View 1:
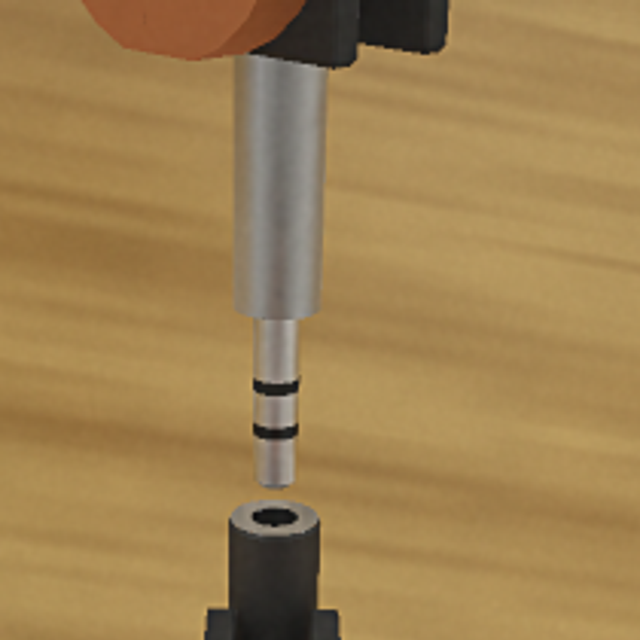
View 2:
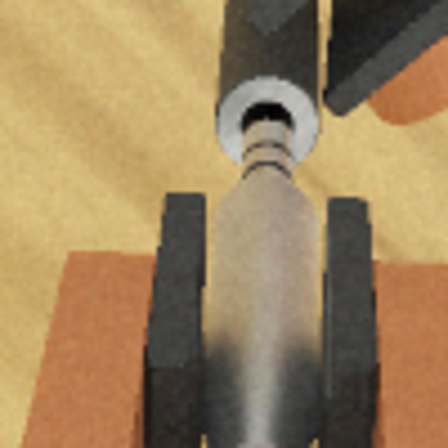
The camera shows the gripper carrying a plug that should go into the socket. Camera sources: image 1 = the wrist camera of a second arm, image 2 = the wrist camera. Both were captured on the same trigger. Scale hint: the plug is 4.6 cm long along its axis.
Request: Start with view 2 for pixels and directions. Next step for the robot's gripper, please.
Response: It's lined up and straight, so guide it straight in.
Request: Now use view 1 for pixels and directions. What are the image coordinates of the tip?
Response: (274, 483)
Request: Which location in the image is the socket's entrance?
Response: (274, 517)
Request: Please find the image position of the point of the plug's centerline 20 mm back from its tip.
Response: (278, 224)
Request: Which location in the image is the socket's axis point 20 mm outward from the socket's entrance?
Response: (278, 264)
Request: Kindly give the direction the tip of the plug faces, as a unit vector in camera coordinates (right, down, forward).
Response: [-0.02, 0.86, 0.51]
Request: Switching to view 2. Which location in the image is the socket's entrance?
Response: (267, 125)
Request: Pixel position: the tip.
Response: (268, 140)
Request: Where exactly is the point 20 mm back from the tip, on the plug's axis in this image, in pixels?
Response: (264, 265)
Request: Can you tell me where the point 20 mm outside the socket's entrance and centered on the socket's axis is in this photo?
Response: (263, 245)
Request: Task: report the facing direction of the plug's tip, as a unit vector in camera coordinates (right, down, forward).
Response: [0.04, -0.47, 0.88]
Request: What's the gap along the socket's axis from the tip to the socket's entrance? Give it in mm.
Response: 3.0 mm
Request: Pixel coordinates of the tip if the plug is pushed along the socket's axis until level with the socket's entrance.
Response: (269, 124)
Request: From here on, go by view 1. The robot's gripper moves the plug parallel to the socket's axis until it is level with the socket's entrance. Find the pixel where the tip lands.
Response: (274, 518)
